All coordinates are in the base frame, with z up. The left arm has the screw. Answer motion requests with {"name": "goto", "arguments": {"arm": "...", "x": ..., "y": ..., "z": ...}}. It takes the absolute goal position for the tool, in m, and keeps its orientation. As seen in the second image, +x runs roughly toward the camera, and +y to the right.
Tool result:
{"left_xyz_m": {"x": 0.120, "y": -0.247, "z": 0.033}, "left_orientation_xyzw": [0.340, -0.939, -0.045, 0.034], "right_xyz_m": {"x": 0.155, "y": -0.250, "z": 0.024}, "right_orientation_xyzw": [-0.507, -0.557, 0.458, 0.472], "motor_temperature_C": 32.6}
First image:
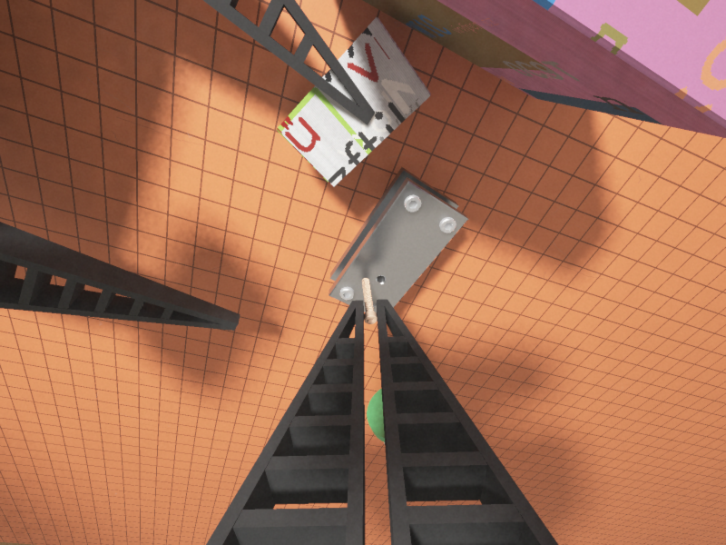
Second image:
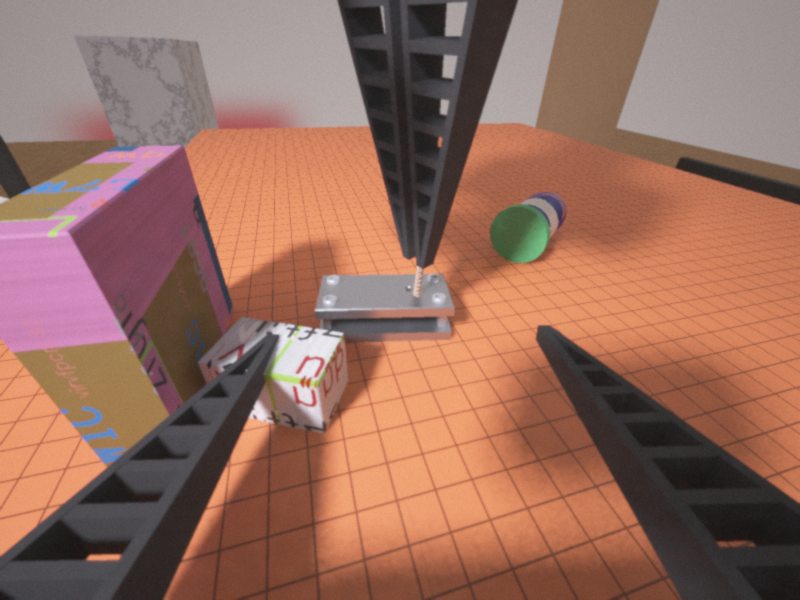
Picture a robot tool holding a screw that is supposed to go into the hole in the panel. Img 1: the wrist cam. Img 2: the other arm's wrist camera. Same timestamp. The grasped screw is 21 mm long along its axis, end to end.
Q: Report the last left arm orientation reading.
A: [0.340, -0.939, -0.045, 0.034]
